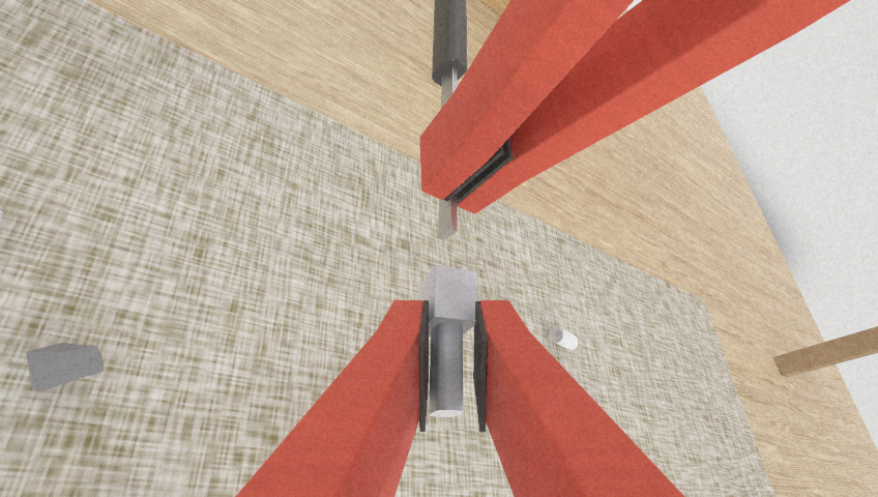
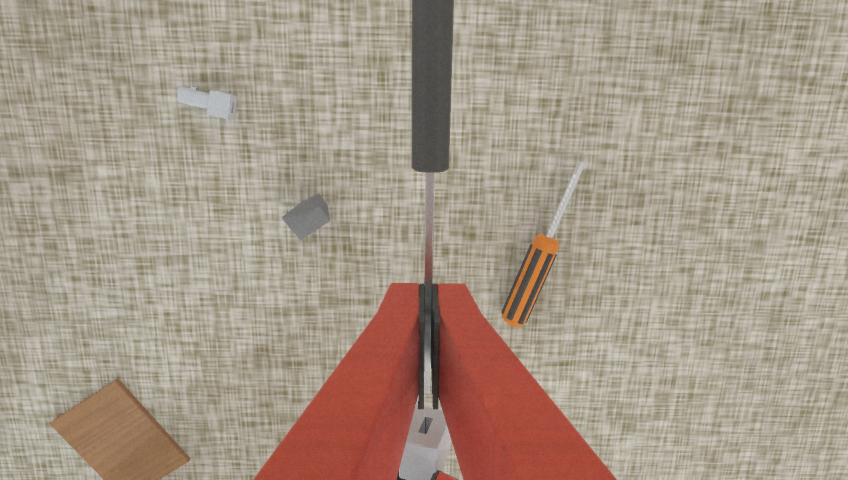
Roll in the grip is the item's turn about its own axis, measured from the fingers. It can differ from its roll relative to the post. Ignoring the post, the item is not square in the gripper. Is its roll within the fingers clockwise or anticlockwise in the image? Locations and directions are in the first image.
Clockwise
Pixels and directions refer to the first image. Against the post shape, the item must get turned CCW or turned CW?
CW
